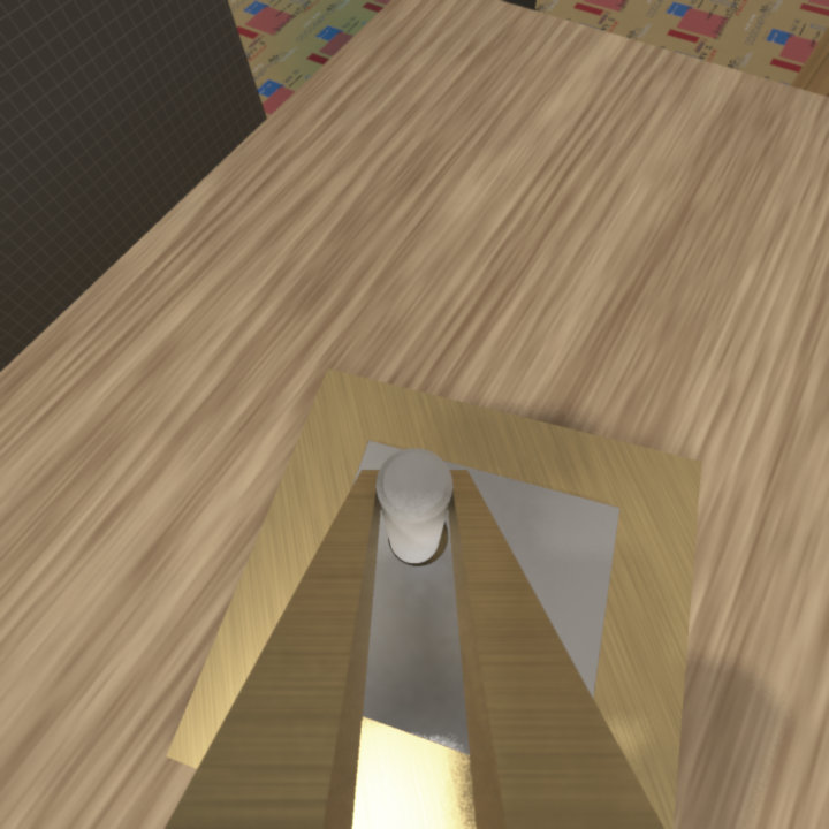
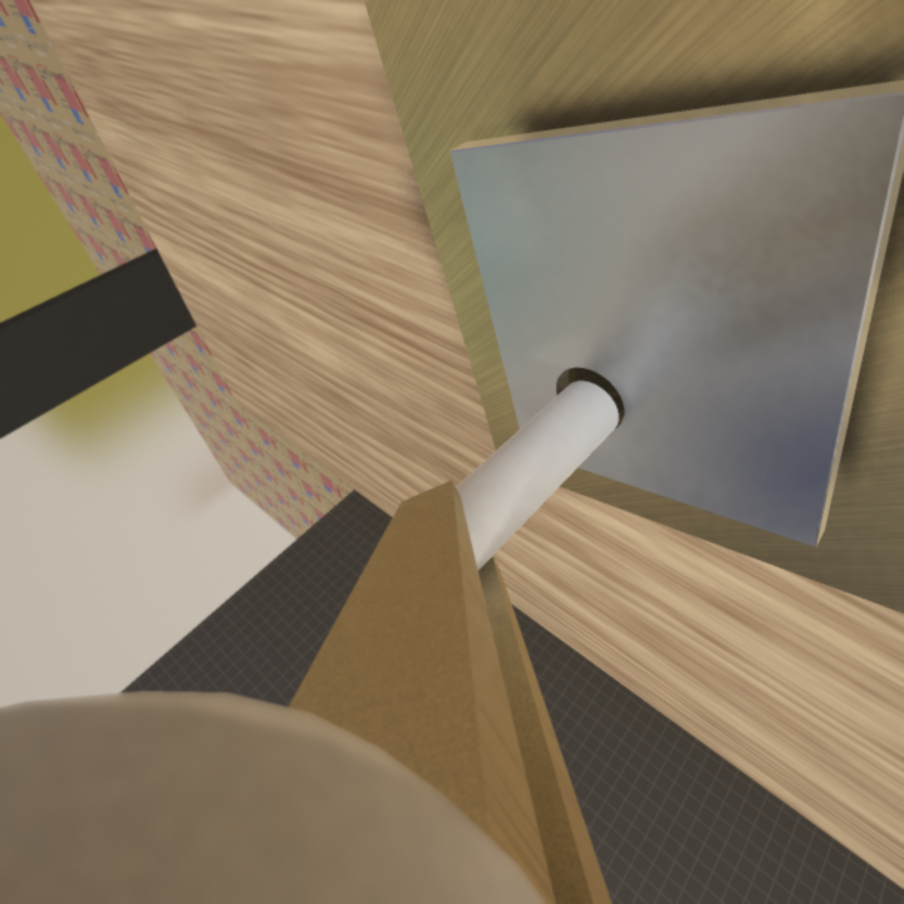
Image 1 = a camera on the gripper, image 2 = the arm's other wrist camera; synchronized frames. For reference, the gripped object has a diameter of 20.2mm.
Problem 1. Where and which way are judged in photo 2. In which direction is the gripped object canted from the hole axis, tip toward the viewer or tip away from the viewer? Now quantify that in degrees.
away, 2°

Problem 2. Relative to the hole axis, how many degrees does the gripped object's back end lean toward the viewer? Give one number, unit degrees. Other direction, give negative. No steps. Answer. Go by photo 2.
2

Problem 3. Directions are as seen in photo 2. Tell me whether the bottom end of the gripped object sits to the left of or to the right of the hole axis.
right

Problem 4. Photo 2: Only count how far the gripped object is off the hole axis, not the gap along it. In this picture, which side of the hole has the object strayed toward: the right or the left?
It has strayed toward the right.
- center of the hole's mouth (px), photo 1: [418, 535]
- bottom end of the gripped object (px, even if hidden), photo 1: [414, 538]
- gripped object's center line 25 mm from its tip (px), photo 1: [414, 526]
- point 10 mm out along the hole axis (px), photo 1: [417, 530]
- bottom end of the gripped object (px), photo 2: [593, 405]
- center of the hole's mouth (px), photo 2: [588, 400]
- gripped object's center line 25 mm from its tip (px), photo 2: [548, 448]
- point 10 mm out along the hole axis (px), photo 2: [572, 418]
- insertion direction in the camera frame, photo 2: [0.65, -0.60, 0.46]
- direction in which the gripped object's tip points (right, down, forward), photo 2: [0.67, -0.57, 0.48]
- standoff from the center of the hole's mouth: 0.5 mm
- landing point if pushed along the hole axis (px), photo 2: [594, 404]
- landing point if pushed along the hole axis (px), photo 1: [414, 538]

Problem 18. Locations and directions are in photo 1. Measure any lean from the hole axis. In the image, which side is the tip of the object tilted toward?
Left
